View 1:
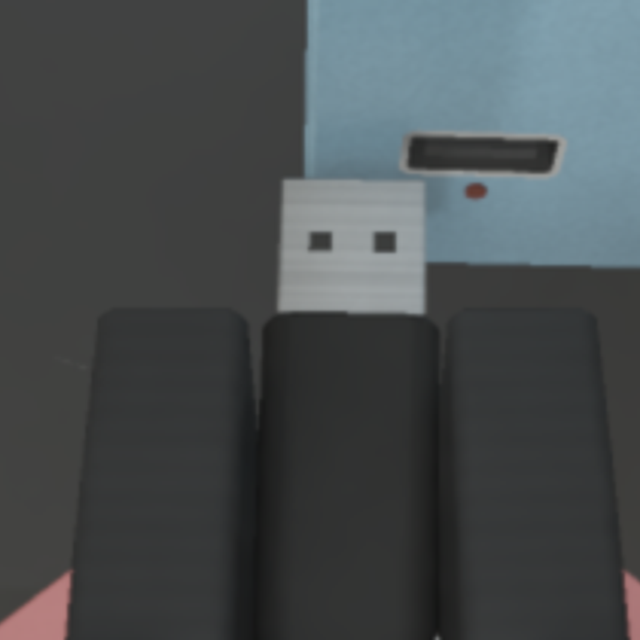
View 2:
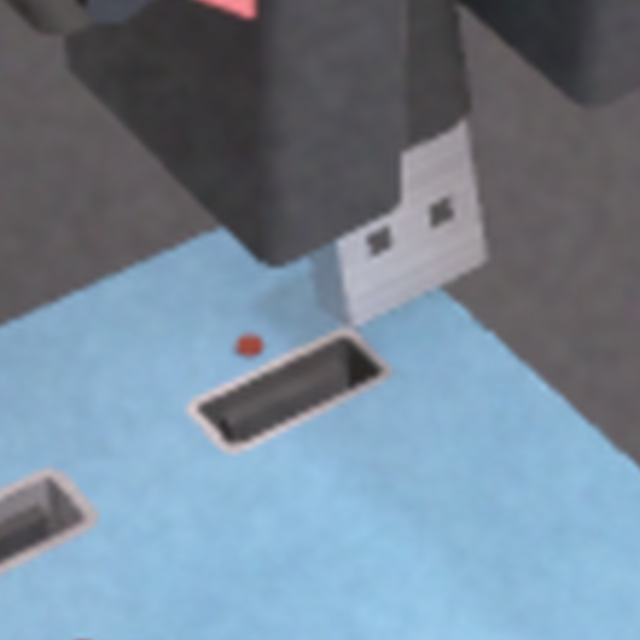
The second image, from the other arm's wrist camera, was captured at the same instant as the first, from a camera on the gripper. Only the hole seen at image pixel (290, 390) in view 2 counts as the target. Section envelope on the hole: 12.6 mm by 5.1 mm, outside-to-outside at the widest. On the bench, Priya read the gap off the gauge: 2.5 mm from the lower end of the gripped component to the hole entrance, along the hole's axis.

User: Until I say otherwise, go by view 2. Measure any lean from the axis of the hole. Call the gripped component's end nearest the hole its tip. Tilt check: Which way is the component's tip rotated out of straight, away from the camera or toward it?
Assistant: The tip is rotated 10.2° toward the camera.
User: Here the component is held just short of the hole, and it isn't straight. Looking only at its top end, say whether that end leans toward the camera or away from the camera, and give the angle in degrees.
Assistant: Away from the camera, 10.2°
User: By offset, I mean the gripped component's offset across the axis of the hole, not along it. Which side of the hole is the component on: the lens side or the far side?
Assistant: the far side
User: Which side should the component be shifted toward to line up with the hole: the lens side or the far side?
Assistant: the lens side
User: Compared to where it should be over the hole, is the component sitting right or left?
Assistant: right
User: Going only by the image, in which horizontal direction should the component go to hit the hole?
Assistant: Leftward
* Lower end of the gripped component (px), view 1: x=353, y=187
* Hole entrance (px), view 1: x=482, y=154
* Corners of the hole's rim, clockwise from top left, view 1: x=410, y=134, x=560, y=139, x=551, y=173, x=406, y=169
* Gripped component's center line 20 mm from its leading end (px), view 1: x=349, y=418
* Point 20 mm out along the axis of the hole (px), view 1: x=492, y=364
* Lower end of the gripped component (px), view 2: x=403, y=286
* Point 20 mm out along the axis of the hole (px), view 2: x=275, y=161
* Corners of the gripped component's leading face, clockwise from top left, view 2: x=316, y=309, x=452, y=241, x=489, y=262, x=352, y=332
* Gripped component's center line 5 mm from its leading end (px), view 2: x=393, y=224
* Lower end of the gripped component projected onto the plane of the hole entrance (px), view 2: x=404, y=313
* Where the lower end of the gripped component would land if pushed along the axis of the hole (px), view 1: x=354, y=163
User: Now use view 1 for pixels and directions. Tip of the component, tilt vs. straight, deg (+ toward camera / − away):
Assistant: 11.7°
